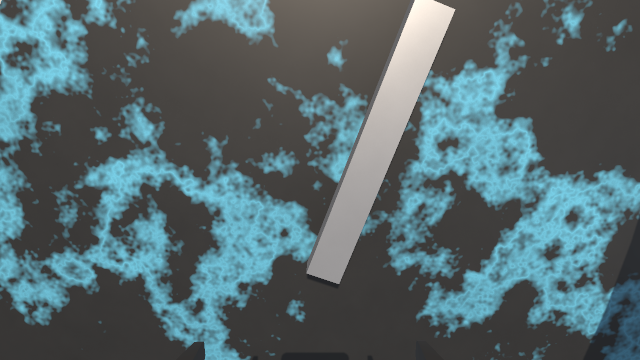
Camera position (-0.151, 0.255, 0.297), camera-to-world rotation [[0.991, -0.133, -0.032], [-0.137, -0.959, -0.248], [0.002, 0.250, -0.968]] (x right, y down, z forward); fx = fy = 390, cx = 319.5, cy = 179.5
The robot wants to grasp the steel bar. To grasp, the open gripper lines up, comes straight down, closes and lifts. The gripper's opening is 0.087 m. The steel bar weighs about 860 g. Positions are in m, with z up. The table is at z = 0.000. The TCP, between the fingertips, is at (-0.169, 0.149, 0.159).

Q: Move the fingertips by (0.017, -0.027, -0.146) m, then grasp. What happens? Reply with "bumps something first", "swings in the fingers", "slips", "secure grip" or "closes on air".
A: swings in the fingers

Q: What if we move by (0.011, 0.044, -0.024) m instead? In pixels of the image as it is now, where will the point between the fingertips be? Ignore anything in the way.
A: (322, 223)

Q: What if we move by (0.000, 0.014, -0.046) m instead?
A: (308, 266)
